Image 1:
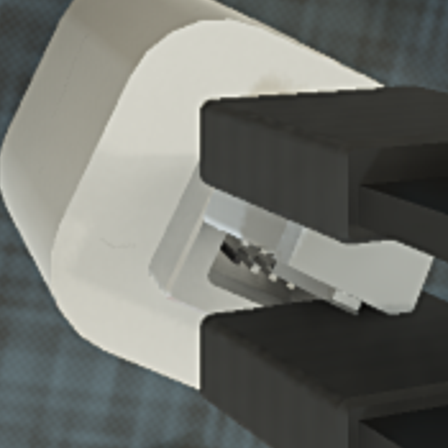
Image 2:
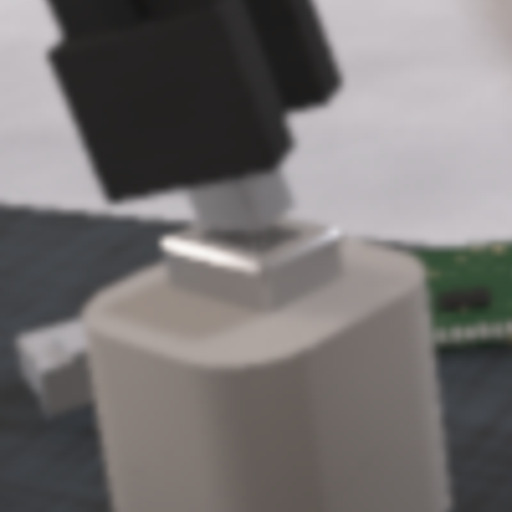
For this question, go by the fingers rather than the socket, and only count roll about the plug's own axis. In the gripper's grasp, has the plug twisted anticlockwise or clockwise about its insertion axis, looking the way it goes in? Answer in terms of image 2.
Clockwise

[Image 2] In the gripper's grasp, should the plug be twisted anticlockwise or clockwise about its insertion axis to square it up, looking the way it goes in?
Anticlockwise

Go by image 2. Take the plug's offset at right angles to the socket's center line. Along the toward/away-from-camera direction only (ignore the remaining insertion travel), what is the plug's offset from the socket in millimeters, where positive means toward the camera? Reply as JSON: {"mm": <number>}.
{"mm": 8.6}

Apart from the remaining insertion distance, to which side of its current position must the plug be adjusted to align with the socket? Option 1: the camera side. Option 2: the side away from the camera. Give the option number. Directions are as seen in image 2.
2

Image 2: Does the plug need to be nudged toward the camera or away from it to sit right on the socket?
Away from it

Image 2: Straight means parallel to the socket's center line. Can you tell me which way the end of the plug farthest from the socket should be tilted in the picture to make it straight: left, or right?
Right

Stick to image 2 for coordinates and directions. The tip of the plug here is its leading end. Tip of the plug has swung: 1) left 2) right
2

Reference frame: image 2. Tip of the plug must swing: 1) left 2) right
1

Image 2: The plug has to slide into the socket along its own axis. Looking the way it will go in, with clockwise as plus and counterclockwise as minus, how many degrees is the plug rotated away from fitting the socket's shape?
+3°

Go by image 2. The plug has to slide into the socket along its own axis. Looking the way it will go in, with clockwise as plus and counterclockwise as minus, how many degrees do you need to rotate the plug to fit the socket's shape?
-3°
